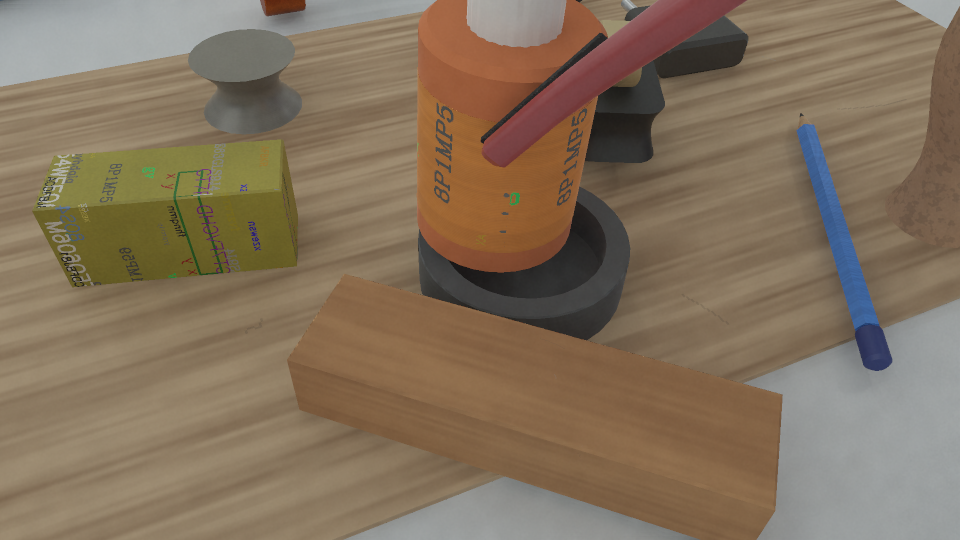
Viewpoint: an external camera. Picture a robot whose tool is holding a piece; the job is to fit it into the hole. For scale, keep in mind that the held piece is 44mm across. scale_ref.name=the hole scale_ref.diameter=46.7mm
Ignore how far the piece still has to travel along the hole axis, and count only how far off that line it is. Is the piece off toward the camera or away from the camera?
away from the camera
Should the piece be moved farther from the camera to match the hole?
No
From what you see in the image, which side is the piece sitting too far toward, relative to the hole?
The left
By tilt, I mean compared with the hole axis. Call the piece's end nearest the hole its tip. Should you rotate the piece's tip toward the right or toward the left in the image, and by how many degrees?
Toward the right, 2°
